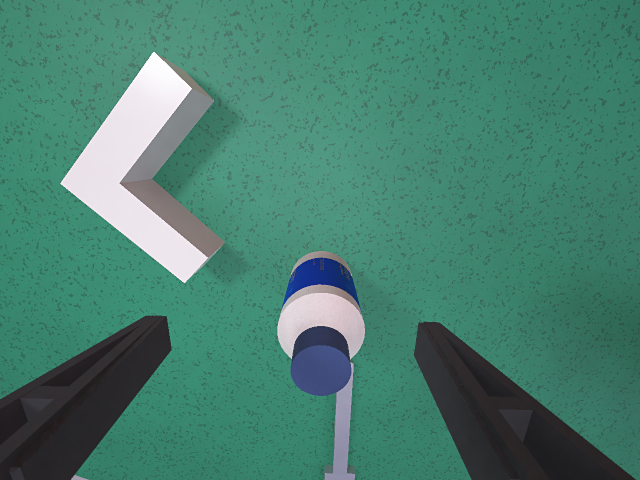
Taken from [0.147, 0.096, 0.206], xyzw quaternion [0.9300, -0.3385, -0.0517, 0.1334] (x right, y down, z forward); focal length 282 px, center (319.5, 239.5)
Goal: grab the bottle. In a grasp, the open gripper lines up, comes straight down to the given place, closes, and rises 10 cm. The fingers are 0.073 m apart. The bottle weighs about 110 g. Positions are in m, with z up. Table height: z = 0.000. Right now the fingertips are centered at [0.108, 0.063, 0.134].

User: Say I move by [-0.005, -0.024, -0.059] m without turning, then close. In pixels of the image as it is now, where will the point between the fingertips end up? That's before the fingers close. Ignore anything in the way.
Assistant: [327, 302]

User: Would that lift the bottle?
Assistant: No.
